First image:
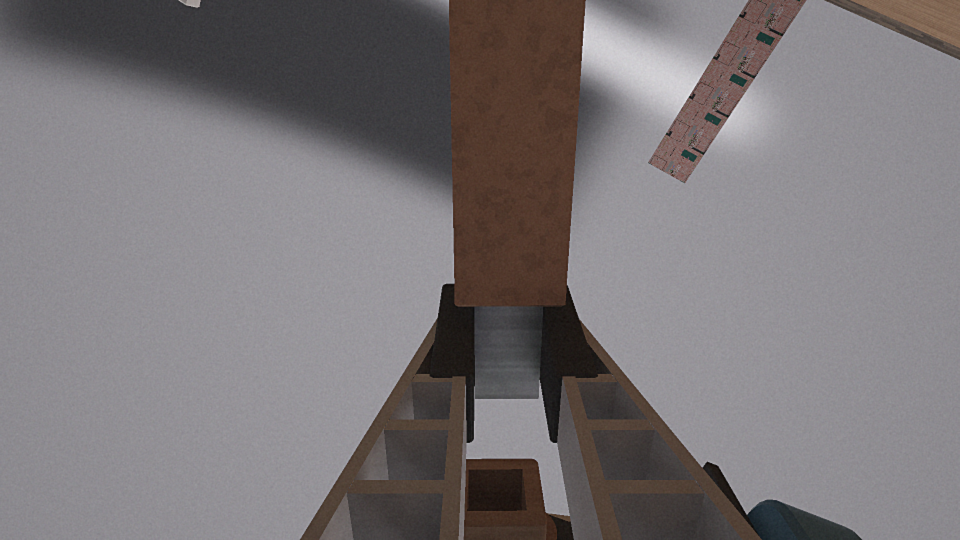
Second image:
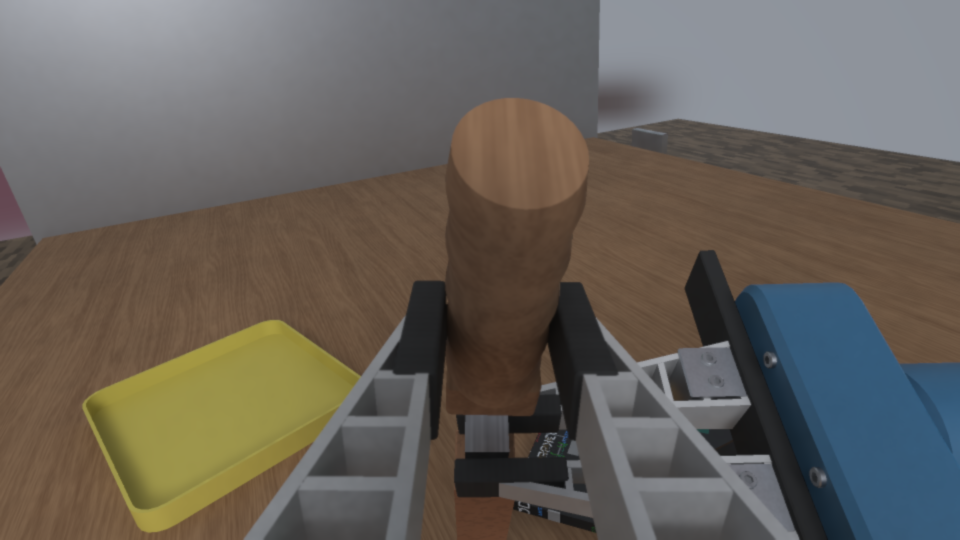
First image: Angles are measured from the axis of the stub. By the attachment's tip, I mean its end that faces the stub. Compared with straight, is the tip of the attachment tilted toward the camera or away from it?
The tip is tilted 2° away from the camera.

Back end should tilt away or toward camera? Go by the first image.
away

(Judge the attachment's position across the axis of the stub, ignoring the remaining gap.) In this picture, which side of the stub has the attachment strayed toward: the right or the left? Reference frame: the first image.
It has strayed toward the left.

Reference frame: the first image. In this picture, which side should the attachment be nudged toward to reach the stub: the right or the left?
It should be nudged toward the right.

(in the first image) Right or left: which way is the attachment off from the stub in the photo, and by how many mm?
Left, 1.6 mm
